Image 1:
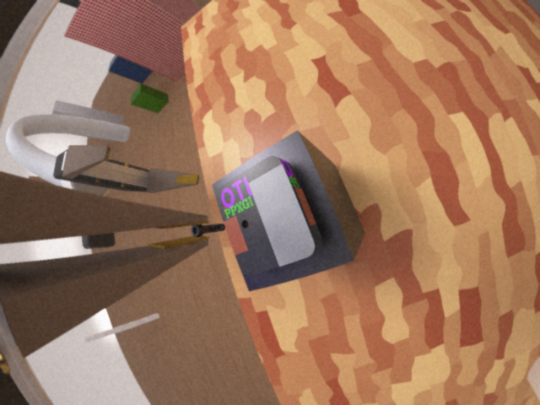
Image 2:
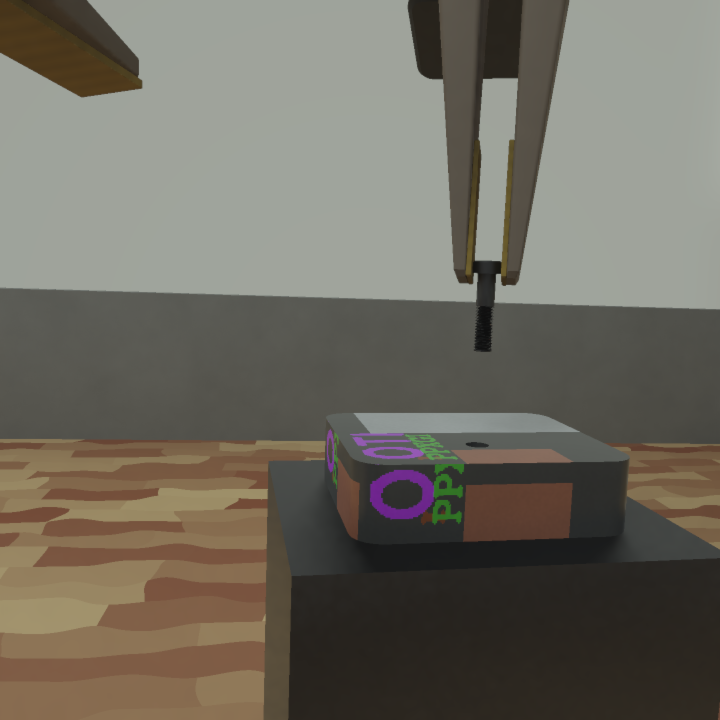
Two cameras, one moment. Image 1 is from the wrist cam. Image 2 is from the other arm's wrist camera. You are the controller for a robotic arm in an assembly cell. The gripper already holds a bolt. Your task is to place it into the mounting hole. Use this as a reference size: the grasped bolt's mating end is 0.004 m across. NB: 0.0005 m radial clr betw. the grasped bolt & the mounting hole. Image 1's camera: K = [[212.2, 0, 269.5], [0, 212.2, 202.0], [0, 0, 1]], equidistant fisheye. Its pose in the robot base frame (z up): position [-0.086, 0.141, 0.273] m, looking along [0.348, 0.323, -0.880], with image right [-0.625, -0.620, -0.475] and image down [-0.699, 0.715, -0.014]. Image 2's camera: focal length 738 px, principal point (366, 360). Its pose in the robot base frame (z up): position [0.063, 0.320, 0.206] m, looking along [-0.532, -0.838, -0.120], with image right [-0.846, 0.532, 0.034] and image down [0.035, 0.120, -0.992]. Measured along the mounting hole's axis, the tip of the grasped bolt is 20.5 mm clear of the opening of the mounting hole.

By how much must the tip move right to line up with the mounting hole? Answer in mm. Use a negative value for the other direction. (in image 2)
0
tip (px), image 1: (222, 227)
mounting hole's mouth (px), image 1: (244, 224)
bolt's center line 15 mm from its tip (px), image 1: (201, 229)
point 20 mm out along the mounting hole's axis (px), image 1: (223, 226)
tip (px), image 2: (482, 351)
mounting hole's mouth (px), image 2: (477, 444)
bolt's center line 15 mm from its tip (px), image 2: (486, 280)
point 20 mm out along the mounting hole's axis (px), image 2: (482, 353)
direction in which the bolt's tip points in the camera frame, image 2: [-0.04, 0.99, 0.12]
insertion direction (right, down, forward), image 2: [-0.03, 0.99, 0.12]
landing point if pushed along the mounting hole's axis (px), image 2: (477, 444)
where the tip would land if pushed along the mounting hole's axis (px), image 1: (245, 224)
